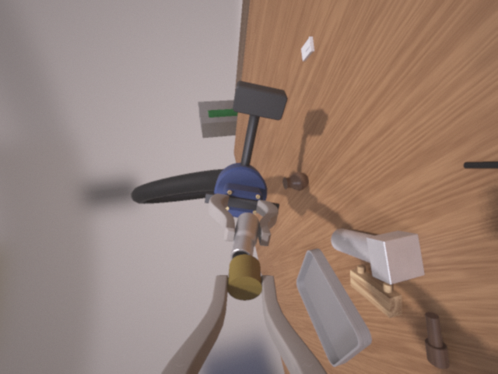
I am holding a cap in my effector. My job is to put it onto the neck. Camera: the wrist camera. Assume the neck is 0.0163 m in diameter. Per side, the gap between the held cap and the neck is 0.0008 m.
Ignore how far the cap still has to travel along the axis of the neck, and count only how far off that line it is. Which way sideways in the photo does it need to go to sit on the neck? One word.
left
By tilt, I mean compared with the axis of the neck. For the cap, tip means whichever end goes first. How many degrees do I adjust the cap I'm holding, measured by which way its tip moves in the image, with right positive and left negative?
7°
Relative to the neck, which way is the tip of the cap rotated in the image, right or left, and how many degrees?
Left, 7 degrees
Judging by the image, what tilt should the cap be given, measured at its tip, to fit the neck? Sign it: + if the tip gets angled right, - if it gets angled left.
7°
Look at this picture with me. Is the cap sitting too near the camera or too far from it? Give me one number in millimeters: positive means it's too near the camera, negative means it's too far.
+2 mm
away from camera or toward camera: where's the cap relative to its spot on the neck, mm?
toward camera, 2 mm
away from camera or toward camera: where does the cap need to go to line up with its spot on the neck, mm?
away from camera, 2 mm
